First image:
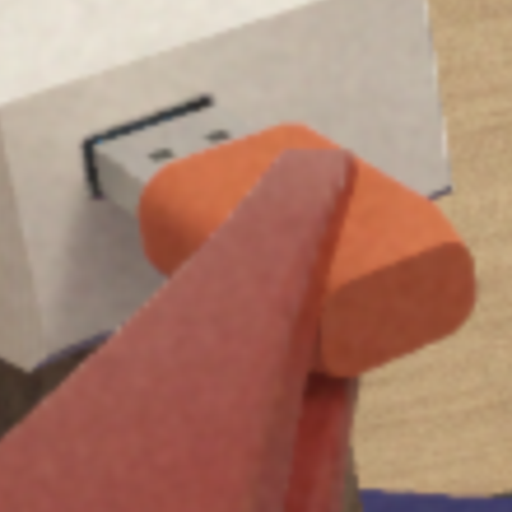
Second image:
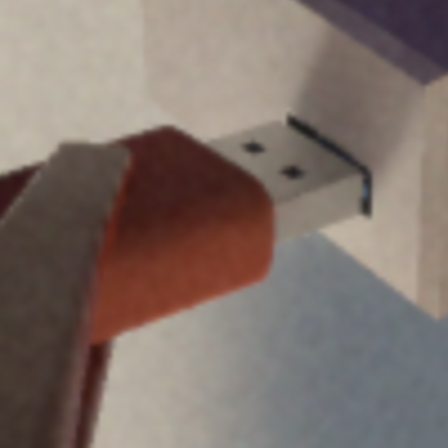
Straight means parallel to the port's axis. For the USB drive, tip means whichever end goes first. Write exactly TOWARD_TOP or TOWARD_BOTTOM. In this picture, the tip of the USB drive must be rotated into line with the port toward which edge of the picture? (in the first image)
TOWARD_BOTTOM

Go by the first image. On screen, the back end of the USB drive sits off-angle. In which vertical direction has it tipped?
Down

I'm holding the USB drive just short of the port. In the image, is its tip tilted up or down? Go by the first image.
Up
